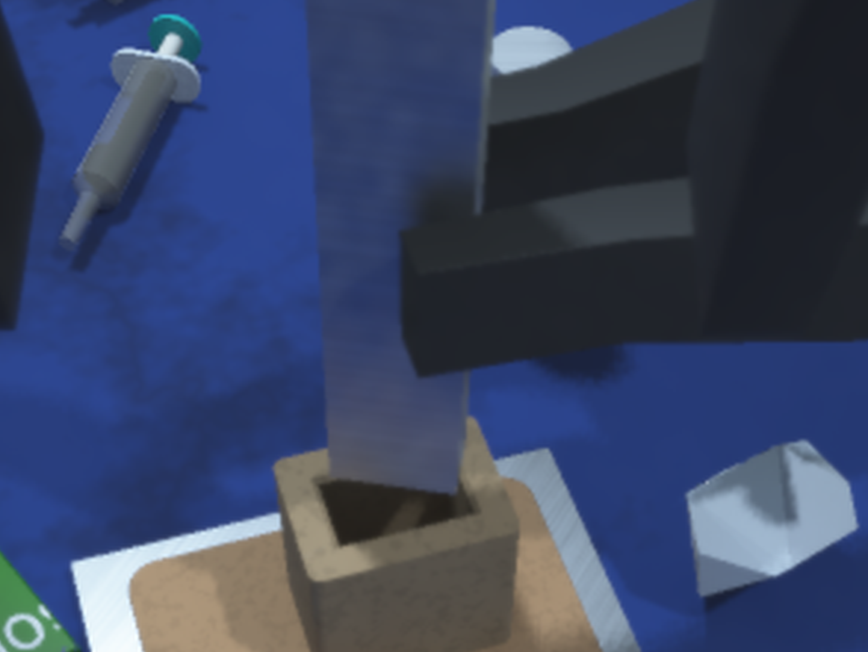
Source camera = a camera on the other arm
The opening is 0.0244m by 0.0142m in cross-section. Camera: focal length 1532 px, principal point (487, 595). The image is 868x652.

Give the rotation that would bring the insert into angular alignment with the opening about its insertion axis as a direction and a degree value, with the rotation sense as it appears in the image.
anticlockwise 26 deg
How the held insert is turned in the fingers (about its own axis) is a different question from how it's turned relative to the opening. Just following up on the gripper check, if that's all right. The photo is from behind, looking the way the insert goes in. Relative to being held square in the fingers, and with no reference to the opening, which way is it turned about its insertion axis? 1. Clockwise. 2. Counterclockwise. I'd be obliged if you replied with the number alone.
1
